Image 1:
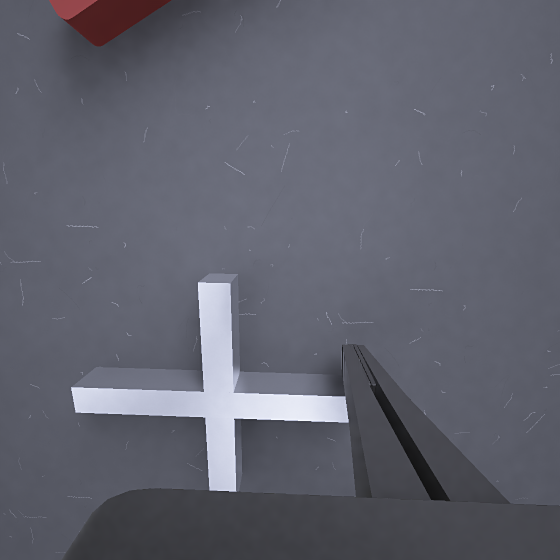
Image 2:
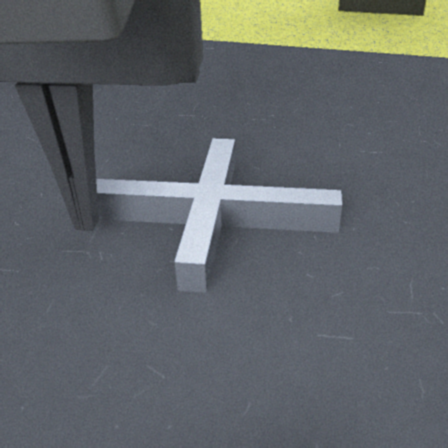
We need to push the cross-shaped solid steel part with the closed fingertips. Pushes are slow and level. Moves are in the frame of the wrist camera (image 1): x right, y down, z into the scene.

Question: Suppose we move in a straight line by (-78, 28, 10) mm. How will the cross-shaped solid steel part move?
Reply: It slides along with almost no turn.

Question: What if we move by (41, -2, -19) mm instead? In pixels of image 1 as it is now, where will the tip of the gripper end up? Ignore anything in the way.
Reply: (459, 360)

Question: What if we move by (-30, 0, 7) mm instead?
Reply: (289, 349)
